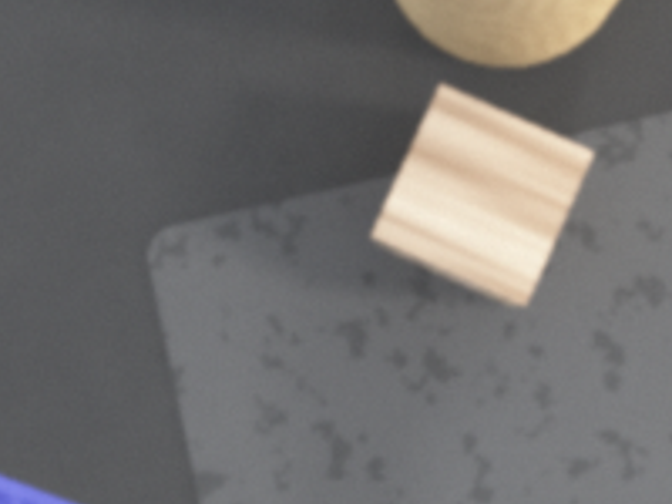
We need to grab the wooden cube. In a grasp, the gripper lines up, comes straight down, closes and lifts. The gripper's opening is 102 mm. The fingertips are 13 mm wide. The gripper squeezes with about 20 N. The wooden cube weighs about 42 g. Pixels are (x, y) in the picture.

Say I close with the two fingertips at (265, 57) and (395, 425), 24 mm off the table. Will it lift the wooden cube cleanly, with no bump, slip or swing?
No.
